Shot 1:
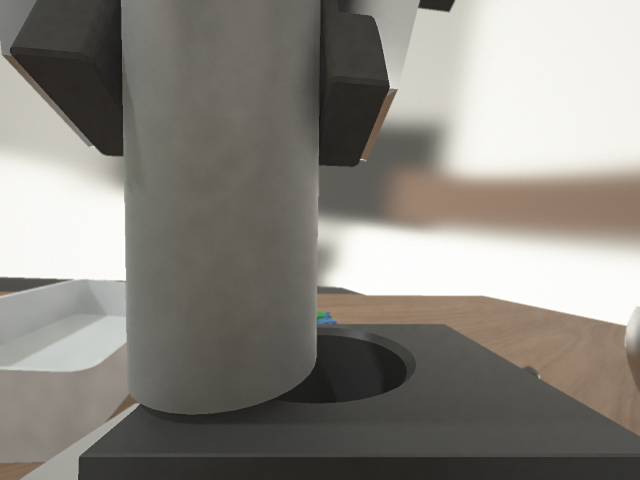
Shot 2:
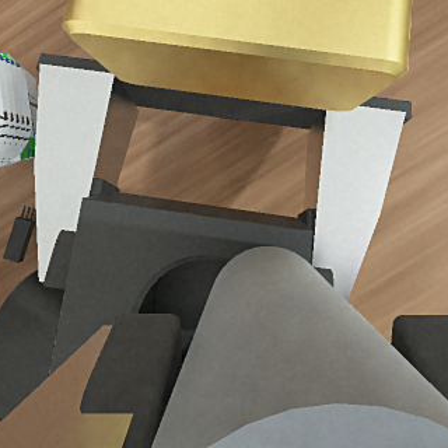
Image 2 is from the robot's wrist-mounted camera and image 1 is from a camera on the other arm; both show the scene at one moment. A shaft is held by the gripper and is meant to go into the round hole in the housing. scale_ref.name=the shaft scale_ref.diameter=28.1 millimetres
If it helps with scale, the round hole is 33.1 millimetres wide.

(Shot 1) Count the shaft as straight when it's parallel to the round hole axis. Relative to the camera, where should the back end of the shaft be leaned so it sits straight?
Away from the camera
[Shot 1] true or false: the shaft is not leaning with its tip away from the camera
false
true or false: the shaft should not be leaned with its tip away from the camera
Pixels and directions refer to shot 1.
true
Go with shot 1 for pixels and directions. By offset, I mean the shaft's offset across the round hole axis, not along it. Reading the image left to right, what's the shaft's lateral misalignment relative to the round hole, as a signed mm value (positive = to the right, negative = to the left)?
-15 mm
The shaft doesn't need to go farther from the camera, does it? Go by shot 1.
Yes, it does.
